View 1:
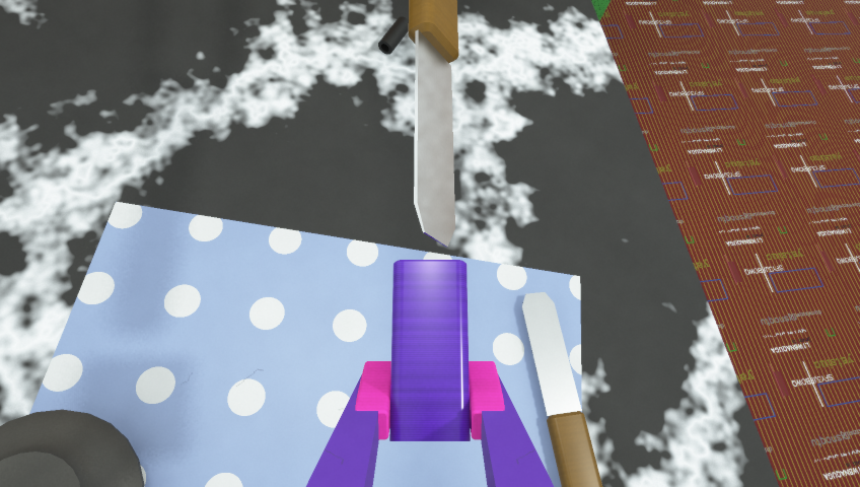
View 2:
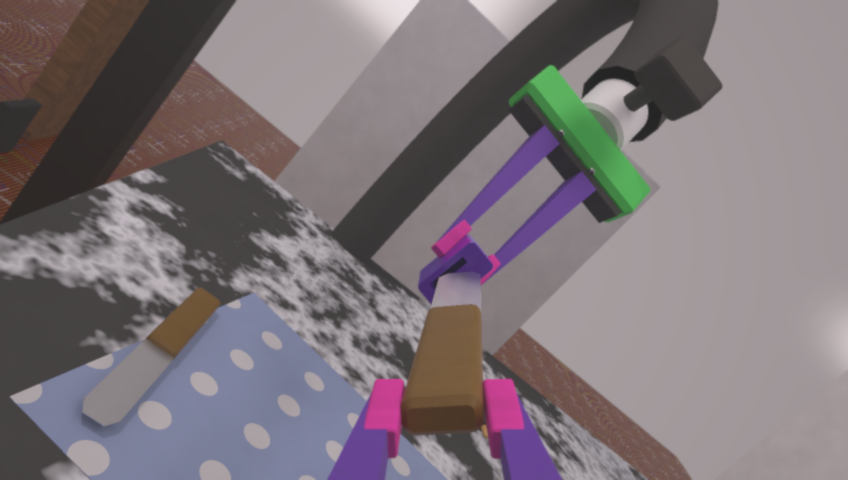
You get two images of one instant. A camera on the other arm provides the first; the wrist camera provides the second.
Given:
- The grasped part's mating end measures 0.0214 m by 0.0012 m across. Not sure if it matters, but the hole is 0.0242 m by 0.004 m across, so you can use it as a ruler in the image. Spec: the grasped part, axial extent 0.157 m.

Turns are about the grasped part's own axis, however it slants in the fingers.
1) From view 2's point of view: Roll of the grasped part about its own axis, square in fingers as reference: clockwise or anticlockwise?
Anticlockwise
